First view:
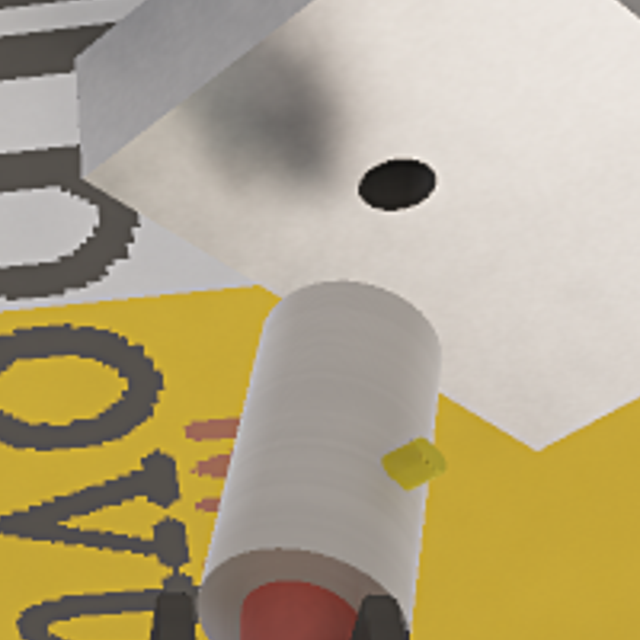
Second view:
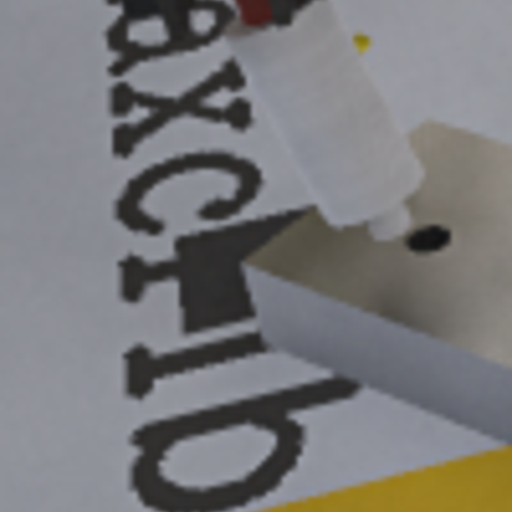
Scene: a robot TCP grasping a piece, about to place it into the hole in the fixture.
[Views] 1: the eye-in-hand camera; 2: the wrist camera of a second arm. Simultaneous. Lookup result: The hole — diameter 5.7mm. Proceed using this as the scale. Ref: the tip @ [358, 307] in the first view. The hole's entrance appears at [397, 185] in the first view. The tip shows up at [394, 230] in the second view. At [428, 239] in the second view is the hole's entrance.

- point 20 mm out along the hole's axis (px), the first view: [448, 408]
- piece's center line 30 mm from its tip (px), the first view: [302, 618]
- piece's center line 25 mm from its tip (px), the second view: [295, 51]
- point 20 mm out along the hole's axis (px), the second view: [398, 104]
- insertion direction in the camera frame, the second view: [0.09, 0.82, 0.56]
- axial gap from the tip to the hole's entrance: 6.5 mm
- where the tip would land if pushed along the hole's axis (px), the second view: [404, 273]
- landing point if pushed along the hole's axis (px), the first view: [345, 240]

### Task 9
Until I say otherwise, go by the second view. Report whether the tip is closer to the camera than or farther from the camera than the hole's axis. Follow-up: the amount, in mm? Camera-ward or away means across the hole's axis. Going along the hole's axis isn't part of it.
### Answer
closer, 5.7 mm

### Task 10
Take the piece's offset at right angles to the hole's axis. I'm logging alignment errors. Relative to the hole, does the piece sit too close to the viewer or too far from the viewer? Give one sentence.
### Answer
It sits too close to the viewer.

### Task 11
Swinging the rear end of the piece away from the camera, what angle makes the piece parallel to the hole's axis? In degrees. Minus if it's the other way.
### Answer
-13

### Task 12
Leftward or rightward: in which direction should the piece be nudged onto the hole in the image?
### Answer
Rightward

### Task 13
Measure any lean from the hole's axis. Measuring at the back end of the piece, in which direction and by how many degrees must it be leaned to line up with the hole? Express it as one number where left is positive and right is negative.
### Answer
-15°

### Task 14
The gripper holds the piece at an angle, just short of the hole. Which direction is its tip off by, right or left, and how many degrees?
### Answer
Right, 15 degrees

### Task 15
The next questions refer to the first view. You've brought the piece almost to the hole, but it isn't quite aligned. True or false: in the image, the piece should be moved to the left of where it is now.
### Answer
False

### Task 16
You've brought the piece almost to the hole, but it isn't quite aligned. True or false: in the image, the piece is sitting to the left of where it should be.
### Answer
True
